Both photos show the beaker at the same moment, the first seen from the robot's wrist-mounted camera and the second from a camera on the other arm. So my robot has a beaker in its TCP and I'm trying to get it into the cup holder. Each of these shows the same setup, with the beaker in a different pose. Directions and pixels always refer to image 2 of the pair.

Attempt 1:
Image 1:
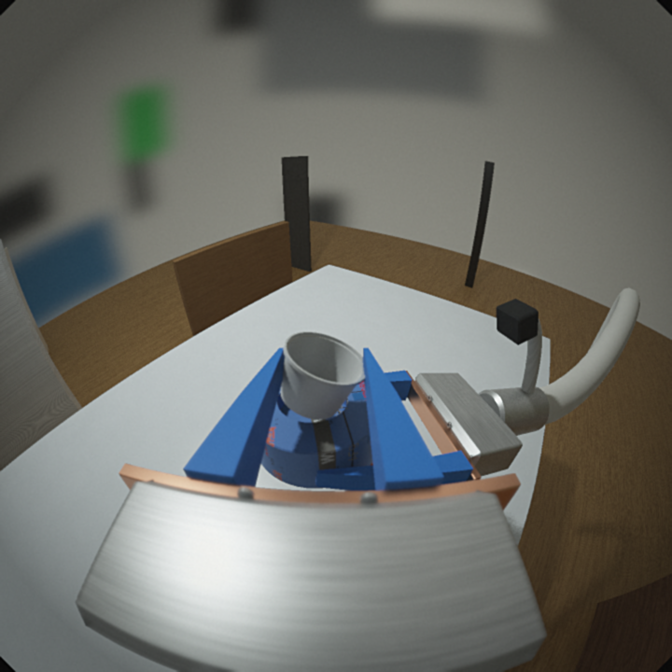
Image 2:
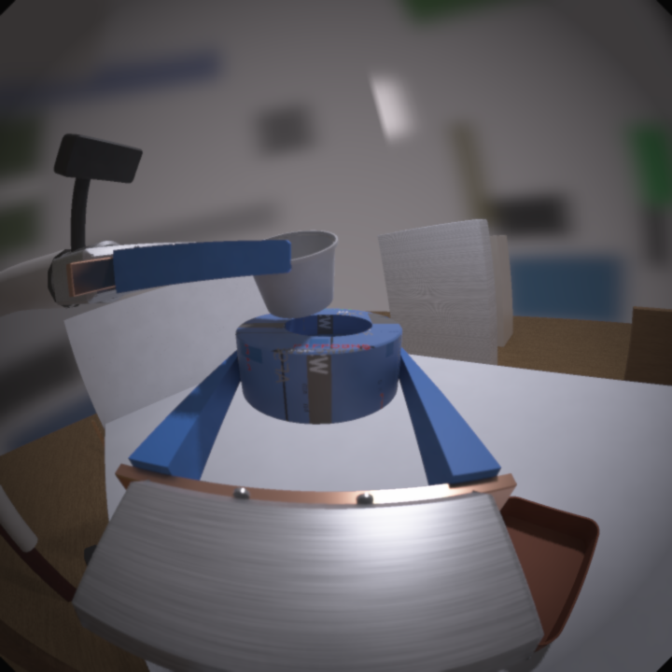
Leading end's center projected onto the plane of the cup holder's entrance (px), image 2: x=300, y=322

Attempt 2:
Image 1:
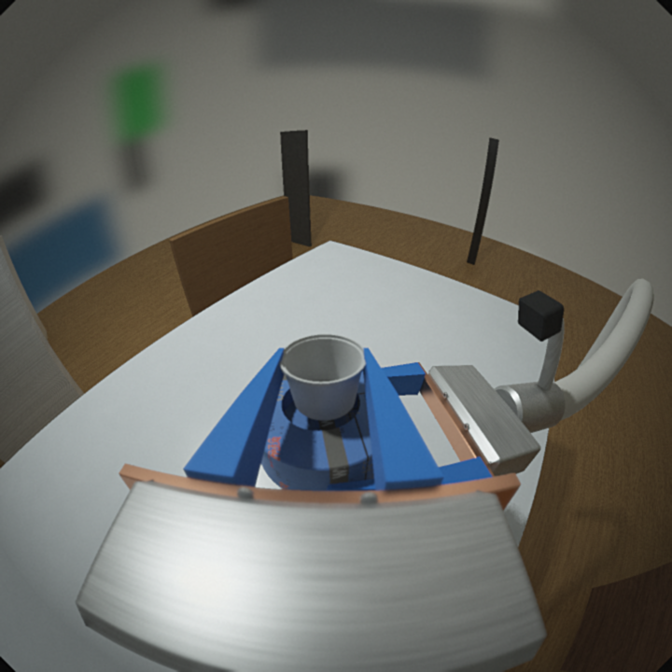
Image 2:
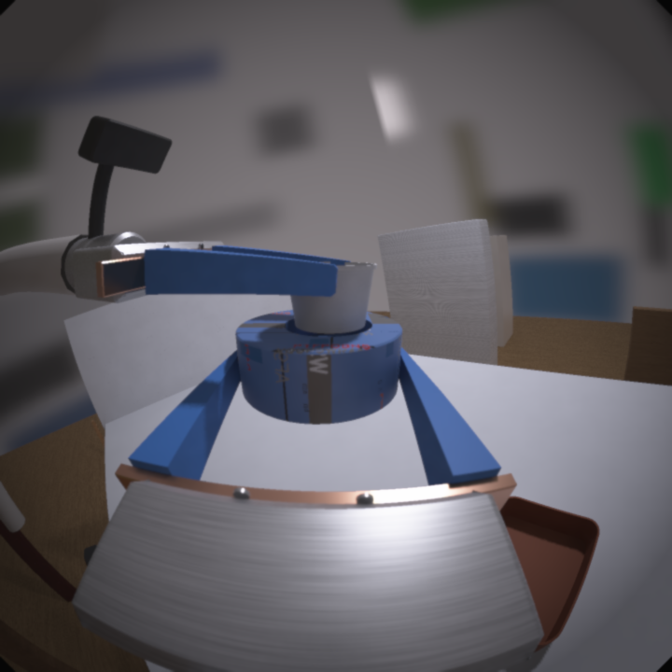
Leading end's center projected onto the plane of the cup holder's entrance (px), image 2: x=330, y=325
